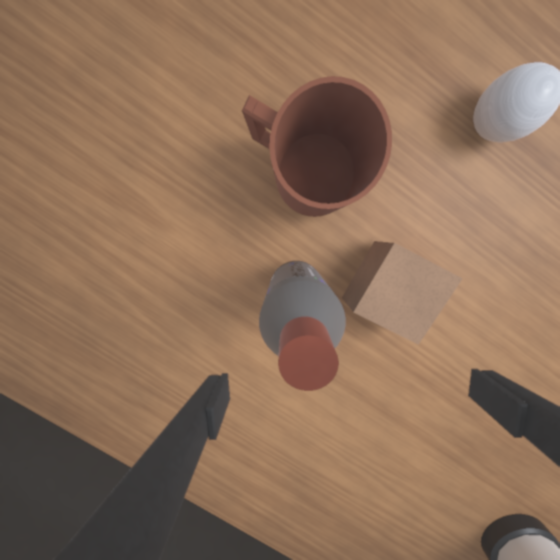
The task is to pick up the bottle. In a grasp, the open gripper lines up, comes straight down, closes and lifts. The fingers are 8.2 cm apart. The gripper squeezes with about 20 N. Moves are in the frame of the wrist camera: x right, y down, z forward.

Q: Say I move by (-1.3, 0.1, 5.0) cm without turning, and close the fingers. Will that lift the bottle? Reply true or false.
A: true

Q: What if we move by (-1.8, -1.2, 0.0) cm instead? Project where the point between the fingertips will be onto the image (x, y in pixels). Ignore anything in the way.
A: (296, 348)
